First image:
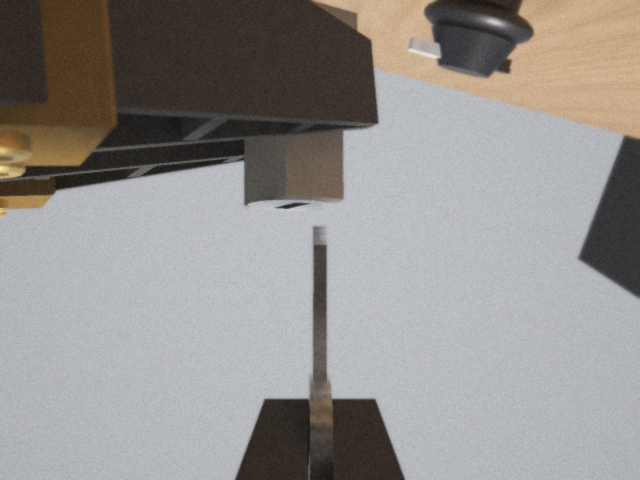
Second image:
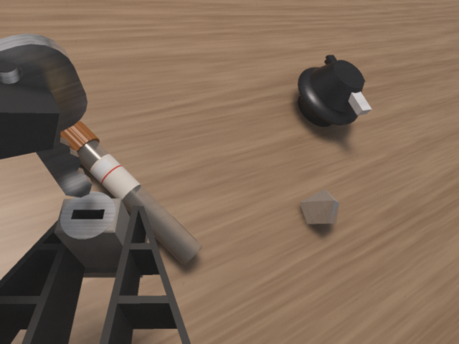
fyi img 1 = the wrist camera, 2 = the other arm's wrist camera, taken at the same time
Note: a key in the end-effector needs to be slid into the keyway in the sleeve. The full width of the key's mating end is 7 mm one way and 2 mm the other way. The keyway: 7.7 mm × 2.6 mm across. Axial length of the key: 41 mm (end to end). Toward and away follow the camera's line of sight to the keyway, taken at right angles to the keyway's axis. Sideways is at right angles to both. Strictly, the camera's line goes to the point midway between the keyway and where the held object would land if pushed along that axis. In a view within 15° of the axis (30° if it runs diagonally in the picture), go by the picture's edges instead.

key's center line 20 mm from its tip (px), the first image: (319,360)
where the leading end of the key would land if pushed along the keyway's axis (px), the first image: (319,206)
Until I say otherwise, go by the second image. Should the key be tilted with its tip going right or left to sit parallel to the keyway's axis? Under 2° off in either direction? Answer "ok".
ok
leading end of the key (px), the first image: (319,226)
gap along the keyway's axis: 3.0 mm
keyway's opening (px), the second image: (88,214)
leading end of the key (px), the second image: (83,192)
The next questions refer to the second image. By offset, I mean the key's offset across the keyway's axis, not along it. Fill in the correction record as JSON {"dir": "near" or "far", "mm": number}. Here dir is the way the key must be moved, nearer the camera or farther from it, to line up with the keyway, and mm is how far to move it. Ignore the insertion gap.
{"dir": "near", "mm": 4.0}
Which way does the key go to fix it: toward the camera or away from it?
Toward the camera, 4.0 mm.
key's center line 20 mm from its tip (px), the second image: (50,139)
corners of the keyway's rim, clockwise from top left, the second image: (73,209), (104,209), (102,219), (70,219)
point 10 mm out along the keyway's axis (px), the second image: (73,192)
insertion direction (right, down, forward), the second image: [0.00, 0.57, 0.82]
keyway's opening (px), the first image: (291,205)
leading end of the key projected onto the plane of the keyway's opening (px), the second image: (87,199)
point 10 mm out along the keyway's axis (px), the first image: (291,272)
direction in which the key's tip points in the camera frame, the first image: [0.00, -1.00, 0.07]
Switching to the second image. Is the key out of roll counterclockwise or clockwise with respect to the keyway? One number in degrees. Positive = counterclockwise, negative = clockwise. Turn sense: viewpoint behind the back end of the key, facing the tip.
29
